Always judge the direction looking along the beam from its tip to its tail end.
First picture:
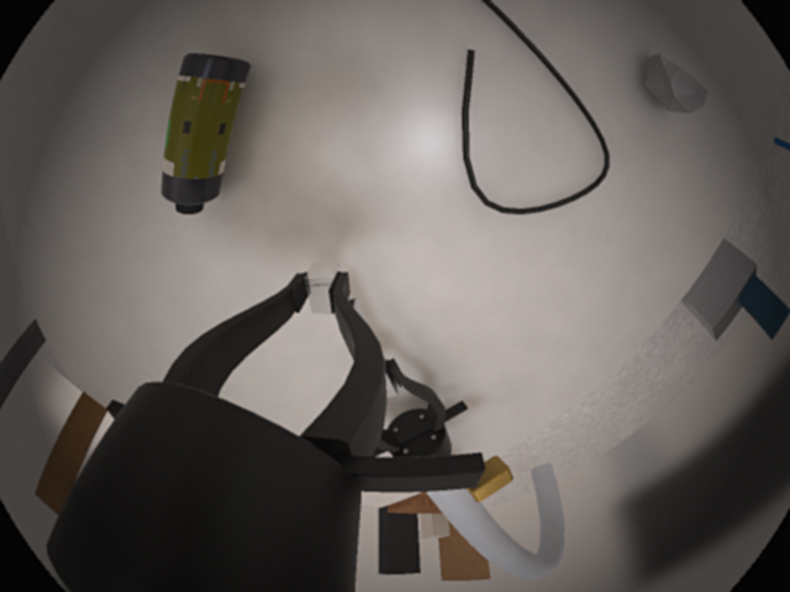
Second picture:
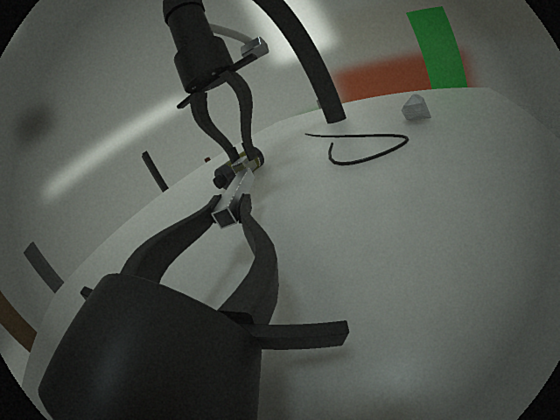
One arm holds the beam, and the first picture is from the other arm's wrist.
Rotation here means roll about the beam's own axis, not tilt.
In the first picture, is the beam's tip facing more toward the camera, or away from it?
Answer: Toward
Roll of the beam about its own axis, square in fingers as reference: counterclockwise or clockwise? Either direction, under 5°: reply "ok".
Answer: Clockwise
